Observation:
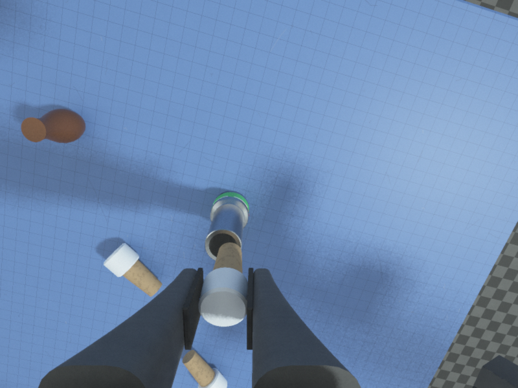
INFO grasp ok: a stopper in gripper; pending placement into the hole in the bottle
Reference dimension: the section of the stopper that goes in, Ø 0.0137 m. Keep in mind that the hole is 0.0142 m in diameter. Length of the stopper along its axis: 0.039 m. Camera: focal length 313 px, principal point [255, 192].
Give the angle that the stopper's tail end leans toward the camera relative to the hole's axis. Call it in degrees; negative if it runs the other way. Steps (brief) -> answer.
If it were straight, the stopper would be seen about 27° from end-on
It's seen about 33° from end-on
Its tail end leans 33 - 27 = 6° away from the camera, so its leading end points toward the camera
Answer: -6

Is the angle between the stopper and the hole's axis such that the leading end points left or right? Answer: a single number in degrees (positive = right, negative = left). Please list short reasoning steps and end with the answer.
Leading end at [230, 252]
30 mm back along its center line: [225, 293]
If it were straight, that would be at [224, 286]
The difference has a component of 1.5 px right
At about 2.46 px/mm, that's 1.5 / 2.46 = 0.6 mm
Its tail end leans asin(0.6 / 30) = 1° that way, so its leading end points left
Answer: -1
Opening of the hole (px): [222, 246]
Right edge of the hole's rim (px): [236, 248]
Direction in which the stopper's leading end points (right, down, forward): [-0.01, -0.37, 0.93]
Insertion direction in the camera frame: [-0.01, -0.28, 0.96]
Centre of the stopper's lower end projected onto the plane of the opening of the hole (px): [230, 250]
